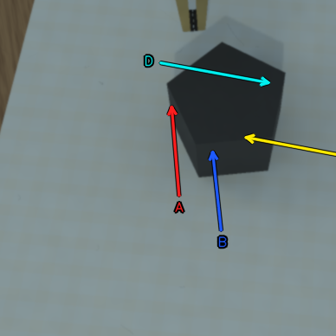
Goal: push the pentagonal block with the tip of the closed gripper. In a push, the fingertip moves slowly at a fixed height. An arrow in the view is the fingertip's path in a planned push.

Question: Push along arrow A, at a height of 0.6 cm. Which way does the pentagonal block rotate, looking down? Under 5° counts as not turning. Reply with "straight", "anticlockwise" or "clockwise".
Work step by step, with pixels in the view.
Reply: The push goes from [179, 195] to [171, 107].
In the view, it goes mostly up.
The center of mass is at [228, 114]. Projected to the push's height, it's at [228, 126].
The push's line passes left of the center of mass.
Pushing up, left of the center of mass, turns it clockwise.
Answer: clockwise
